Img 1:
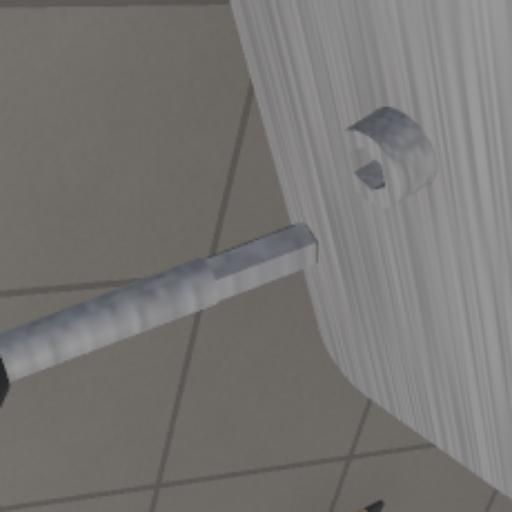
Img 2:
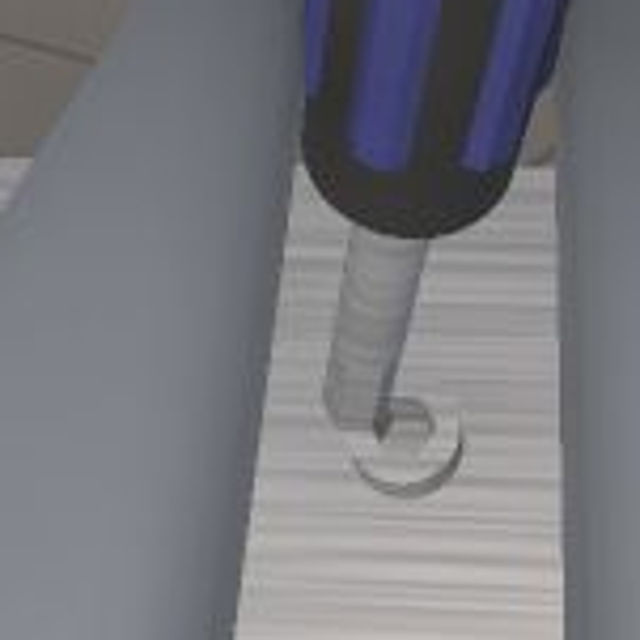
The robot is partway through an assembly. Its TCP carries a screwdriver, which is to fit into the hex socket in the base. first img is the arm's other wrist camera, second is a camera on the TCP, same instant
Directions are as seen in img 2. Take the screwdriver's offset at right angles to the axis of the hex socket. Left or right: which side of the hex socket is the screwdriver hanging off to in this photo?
left
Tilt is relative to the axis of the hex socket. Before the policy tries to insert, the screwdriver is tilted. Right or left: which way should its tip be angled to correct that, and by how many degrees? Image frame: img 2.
Right, 11.1 degrees
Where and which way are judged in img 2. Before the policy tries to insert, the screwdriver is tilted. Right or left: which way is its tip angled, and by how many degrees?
Left, 11.1 degrees
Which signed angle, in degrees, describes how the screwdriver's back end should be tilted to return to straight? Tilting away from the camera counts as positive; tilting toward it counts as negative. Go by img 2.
-2.7°
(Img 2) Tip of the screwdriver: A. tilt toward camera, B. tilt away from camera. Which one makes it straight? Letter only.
B
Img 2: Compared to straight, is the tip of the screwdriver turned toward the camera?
Yes
